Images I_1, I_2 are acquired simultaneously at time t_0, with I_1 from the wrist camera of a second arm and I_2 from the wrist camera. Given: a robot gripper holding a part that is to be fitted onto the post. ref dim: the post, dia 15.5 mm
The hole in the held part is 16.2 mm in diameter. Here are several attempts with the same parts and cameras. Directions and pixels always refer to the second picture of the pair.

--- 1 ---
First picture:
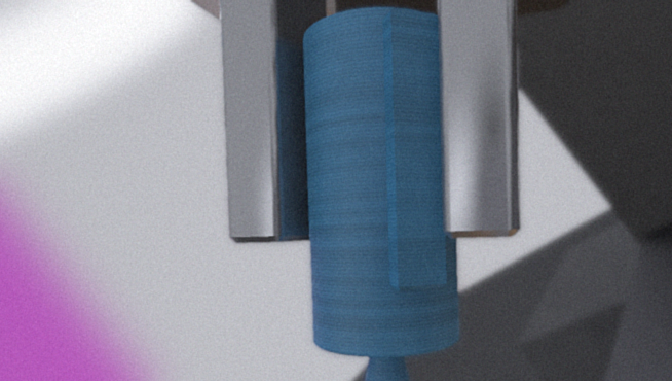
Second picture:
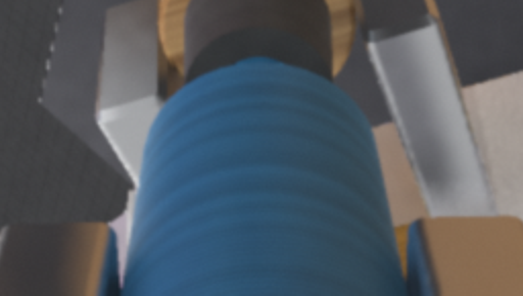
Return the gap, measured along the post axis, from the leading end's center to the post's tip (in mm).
2 mm

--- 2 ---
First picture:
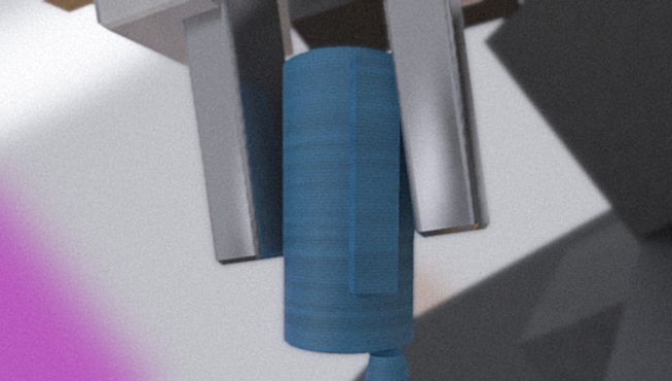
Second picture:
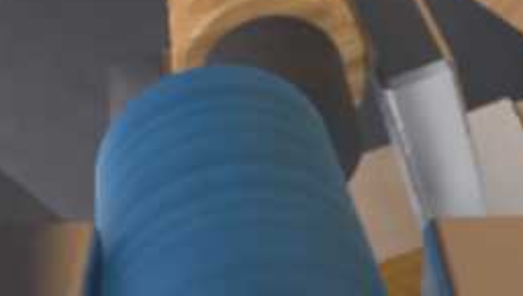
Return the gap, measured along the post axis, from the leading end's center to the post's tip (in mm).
1 mm

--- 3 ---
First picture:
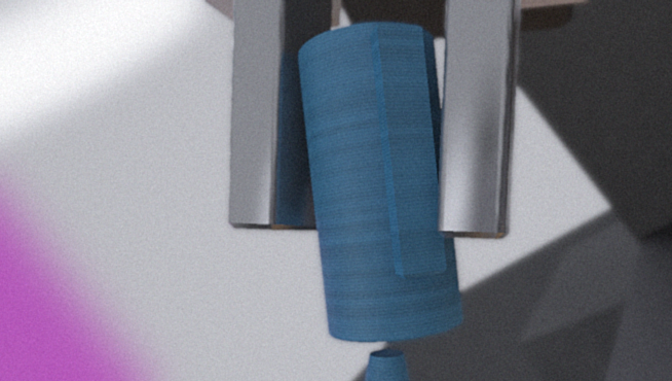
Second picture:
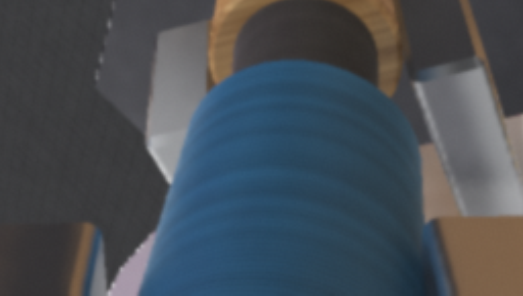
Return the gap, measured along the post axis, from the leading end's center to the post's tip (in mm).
3 mm
